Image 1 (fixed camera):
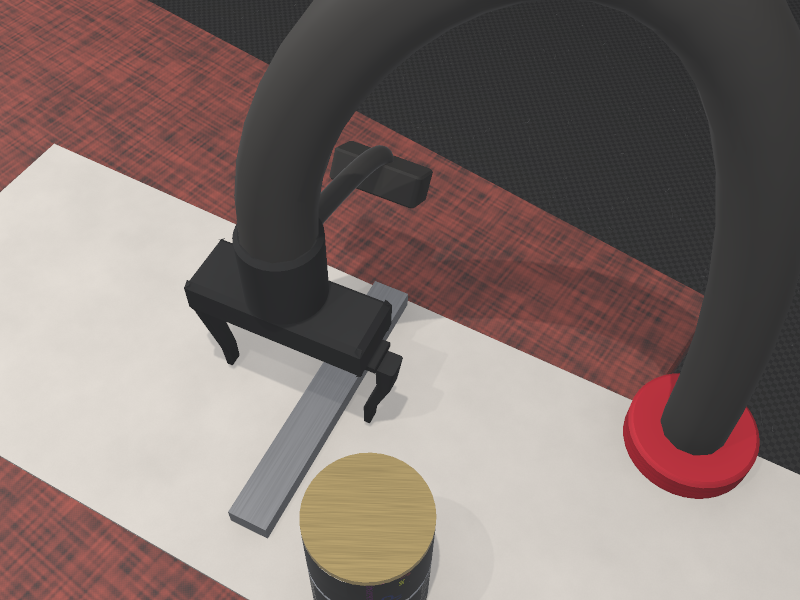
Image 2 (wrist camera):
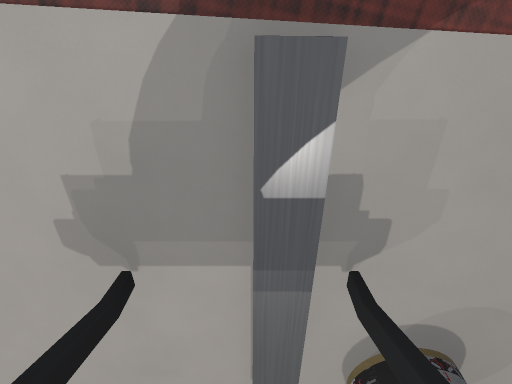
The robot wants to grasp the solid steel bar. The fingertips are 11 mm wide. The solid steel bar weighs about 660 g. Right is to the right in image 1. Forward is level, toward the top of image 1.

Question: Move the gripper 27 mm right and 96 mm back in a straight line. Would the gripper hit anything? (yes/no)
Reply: yes
